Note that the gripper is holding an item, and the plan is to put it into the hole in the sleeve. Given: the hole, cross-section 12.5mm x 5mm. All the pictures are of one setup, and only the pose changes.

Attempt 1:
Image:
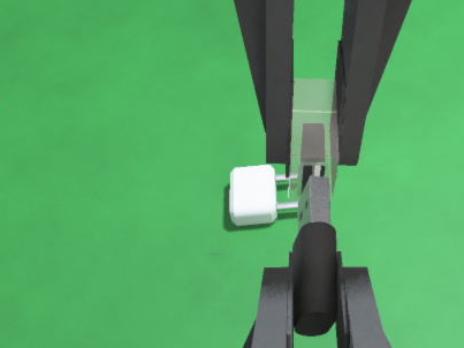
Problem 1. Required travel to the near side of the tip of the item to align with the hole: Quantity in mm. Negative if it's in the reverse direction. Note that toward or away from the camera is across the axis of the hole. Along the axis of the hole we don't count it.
-2
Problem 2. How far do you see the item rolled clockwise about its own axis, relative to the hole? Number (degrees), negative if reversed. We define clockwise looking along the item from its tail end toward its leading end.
11
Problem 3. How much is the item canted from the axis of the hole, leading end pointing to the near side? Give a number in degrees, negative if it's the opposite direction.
0

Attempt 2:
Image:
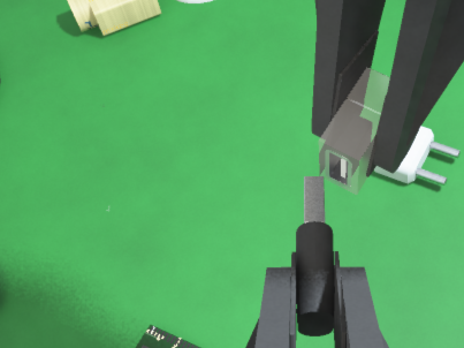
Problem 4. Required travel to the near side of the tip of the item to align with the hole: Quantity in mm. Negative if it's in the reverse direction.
-4
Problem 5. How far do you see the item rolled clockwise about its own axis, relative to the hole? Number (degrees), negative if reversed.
0
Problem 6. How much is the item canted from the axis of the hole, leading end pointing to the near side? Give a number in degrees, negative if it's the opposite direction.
-16

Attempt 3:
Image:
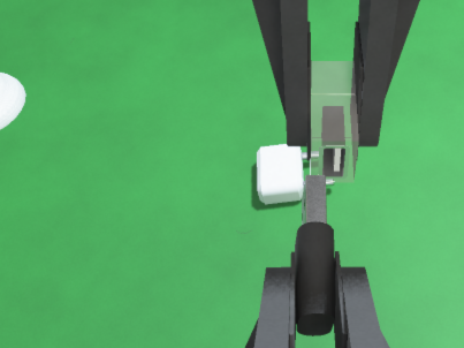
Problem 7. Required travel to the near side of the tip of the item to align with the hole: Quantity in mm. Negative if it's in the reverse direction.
-2
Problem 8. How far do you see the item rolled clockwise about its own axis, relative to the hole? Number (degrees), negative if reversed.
4
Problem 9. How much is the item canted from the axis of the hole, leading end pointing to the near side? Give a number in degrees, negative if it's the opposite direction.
0

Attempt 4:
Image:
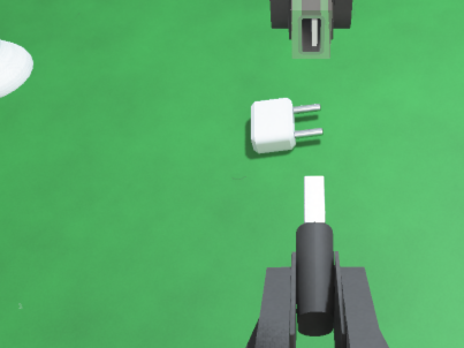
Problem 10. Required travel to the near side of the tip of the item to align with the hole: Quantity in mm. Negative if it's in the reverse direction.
0
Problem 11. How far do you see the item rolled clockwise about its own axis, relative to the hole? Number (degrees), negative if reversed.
0
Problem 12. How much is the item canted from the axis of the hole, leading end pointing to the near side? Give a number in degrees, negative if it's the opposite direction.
0

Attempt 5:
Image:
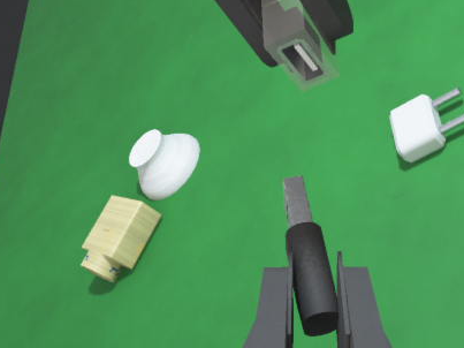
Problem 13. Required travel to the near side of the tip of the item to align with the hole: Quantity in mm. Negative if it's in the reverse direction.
13
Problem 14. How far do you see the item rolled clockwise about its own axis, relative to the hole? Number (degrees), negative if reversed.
28
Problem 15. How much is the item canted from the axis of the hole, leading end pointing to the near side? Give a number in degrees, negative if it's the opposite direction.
3

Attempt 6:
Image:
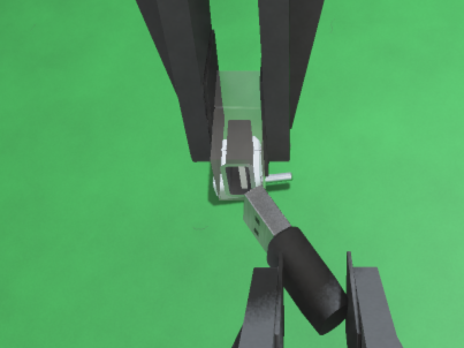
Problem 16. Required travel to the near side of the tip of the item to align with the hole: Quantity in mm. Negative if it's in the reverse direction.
3
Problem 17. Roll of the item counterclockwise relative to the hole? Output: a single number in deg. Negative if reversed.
-6

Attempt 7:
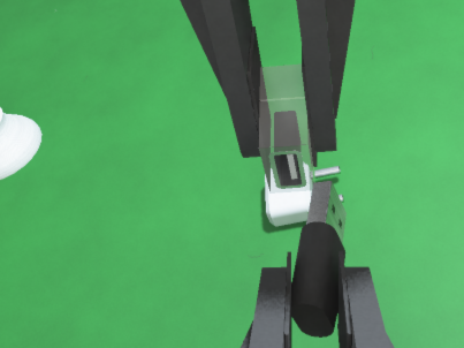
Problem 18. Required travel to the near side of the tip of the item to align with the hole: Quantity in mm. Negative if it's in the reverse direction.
8
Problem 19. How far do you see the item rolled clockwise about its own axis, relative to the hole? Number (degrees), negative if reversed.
-14
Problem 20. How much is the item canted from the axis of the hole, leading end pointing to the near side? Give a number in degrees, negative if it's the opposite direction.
-7

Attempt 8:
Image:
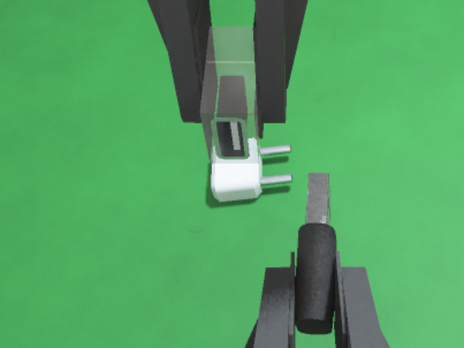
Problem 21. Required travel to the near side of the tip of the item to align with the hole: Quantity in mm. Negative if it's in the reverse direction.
14
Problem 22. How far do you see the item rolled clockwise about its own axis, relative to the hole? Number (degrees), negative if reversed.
-5
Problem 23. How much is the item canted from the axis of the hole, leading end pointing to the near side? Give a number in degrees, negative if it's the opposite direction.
7
